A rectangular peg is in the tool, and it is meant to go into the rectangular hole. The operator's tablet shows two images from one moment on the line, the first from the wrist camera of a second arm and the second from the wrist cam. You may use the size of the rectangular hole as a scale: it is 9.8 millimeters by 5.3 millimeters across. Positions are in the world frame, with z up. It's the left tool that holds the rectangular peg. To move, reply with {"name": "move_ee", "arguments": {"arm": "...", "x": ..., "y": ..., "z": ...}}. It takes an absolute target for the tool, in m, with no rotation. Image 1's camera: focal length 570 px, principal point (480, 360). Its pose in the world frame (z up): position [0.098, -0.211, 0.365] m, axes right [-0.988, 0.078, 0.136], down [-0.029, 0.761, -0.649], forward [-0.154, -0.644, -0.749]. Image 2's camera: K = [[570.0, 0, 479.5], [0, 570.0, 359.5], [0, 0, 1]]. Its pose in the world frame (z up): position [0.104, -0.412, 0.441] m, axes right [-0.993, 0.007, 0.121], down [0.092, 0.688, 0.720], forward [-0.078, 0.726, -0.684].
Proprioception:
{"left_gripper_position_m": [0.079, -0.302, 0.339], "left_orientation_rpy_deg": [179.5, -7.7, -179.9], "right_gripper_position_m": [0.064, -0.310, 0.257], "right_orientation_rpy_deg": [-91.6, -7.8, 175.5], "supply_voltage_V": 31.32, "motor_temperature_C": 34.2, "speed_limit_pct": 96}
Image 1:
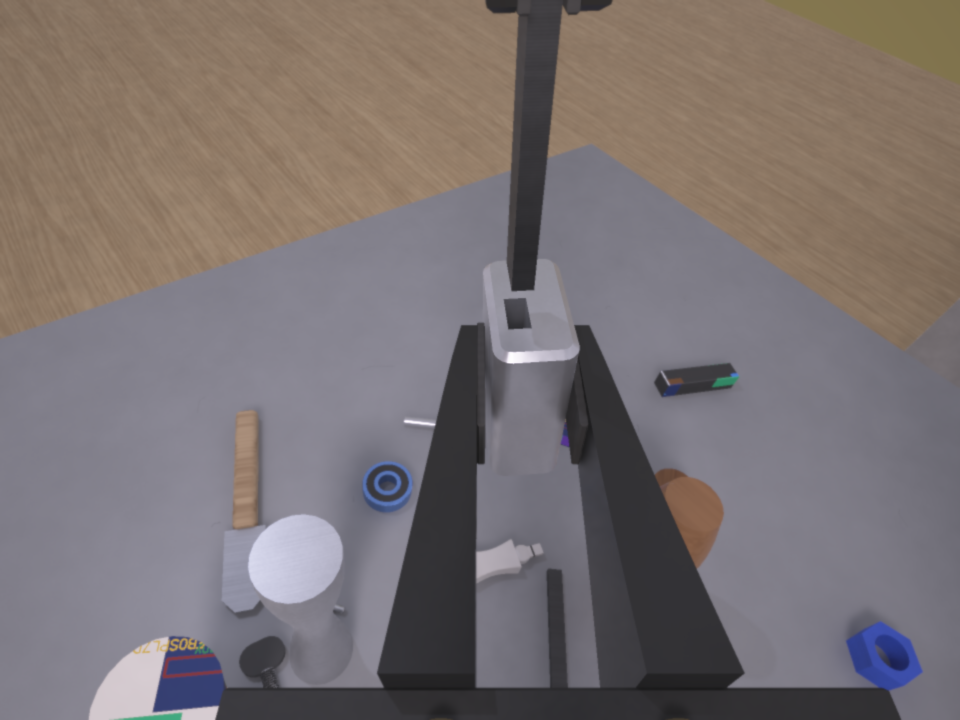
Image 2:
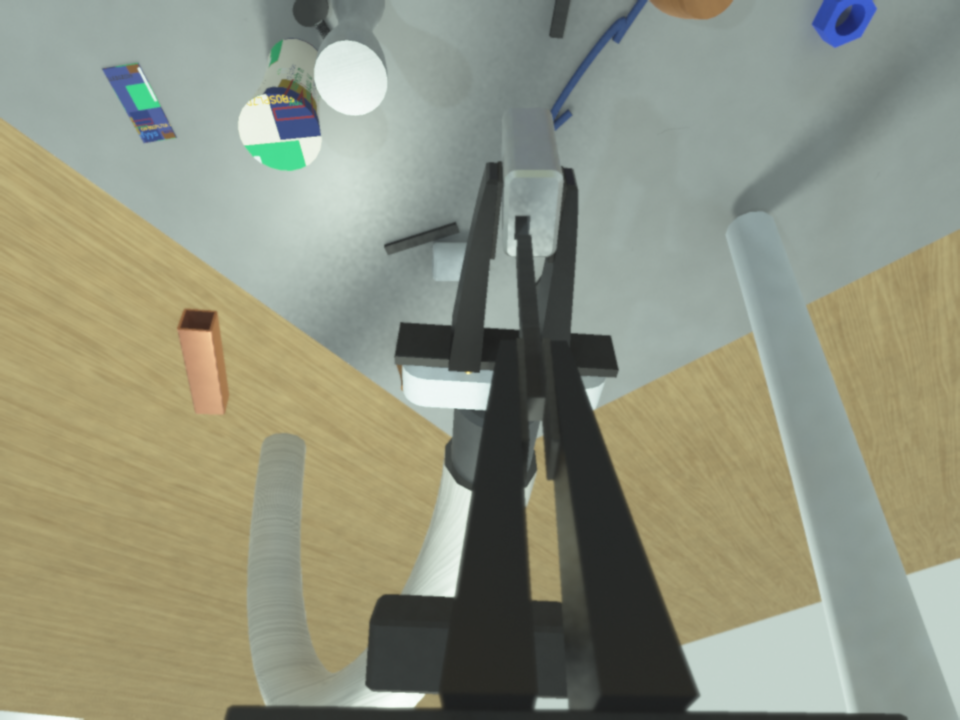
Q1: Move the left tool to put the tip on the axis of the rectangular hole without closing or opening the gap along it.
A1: {"name": "move_ee", "arguments": {"arm": "left", "x": 0.079, "y": -0.302, "z": 0.339}}

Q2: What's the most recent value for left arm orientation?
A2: [179.5, -7.7, -179.9]

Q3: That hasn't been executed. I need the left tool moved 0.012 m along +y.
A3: {"name": "move_ee", "arguments": {"arm": "left", "x": 0.079, "y": -0.290, "z": 0.339}}
